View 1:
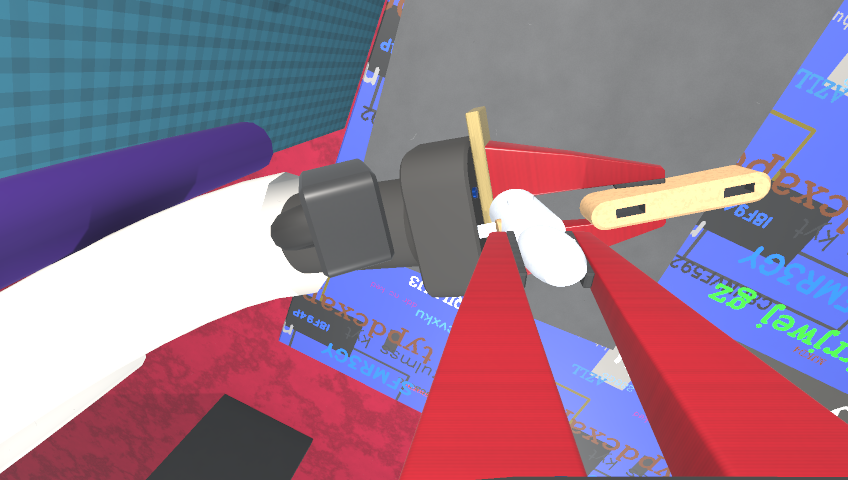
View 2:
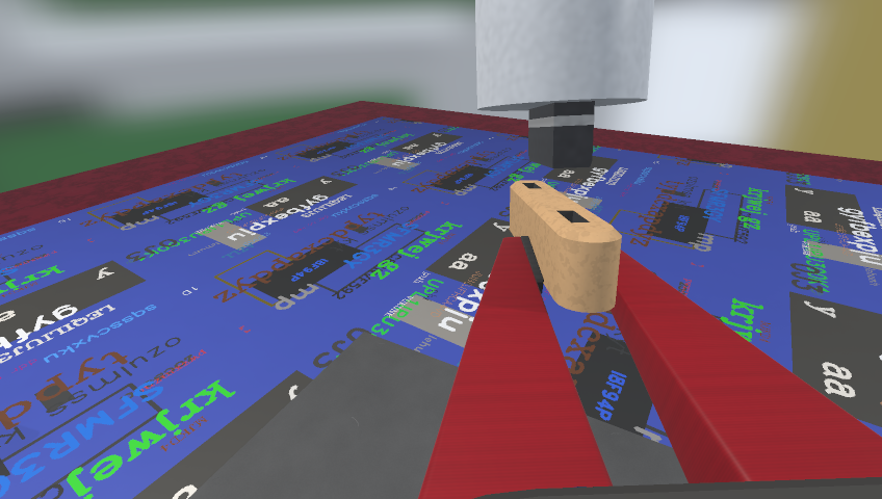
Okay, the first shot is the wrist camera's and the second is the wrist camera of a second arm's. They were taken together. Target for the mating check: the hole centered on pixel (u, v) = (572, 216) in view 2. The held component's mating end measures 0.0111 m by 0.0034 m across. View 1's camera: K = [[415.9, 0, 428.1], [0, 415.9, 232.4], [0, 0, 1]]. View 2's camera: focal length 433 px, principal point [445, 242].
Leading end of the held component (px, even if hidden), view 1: [510, 206]
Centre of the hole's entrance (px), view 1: [630, 211]
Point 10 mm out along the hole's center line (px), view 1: [642, 218]
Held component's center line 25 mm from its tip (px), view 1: [528, 227]
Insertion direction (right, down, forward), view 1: [0.00, -0.34, 0.94]
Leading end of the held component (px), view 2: [556, 163]
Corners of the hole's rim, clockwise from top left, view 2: [556, 210], [573, 210], [590, 222], [571, 222]
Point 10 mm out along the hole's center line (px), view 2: [575, 170]
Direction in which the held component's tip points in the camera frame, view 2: [0.04, 0.97, 0.25]
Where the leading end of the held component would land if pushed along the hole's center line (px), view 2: [548, 322]
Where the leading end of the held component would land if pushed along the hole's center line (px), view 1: [502, 194]

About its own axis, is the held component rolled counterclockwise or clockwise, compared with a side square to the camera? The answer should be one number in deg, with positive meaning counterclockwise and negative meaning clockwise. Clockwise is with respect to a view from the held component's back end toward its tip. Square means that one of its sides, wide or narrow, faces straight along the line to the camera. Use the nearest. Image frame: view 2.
14

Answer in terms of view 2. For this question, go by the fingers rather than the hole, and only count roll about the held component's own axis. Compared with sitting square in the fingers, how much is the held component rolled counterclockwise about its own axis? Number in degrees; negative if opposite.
11

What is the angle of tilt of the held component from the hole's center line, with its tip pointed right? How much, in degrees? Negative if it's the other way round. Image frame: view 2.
2

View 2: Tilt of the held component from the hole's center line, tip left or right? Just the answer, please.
Right

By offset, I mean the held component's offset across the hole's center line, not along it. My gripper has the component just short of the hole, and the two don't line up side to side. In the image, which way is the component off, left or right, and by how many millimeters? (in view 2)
Left, 3 mm

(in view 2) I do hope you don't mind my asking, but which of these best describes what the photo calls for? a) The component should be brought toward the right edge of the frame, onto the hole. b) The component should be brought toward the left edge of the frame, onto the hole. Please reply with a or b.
a

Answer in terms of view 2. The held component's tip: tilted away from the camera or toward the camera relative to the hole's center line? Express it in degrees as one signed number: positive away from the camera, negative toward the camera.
-2

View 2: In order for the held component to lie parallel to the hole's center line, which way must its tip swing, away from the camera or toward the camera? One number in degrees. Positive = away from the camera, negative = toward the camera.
2

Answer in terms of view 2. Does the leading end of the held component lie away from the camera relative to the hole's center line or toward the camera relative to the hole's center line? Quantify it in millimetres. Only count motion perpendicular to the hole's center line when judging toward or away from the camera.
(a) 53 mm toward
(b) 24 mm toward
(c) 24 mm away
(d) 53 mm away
a

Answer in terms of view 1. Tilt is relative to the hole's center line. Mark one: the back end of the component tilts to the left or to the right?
right

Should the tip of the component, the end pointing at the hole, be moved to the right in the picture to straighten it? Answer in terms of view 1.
Yes
